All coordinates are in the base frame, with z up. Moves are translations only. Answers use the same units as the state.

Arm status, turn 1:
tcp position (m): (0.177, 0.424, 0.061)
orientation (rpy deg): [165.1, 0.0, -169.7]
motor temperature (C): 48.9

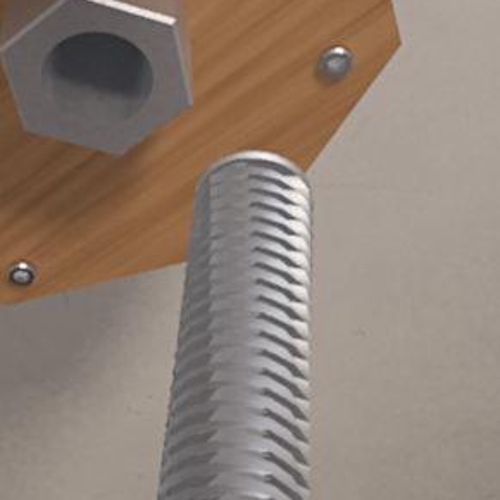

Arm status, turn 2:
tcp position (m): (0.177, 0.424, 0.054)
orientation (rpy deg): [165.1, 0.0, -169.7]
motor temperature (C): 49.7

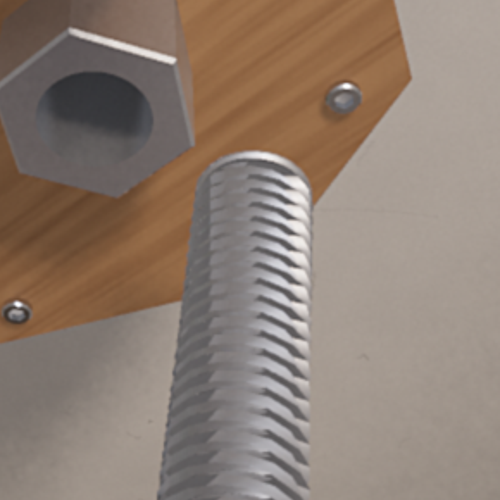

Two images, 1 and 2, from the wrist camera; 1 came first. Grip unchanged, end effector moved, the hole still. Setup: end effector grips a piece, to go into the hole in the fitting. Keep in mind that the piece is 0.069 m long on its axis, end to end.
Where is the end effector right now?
(0.177, 0.424, 0.054)
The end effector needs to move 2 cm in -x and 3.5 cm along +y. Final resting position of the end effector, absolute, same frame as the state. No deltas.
(0.157, 0.459, 0.054)
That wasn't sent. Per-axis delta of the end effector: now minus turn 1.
(0.000, 0.000, -0.007)
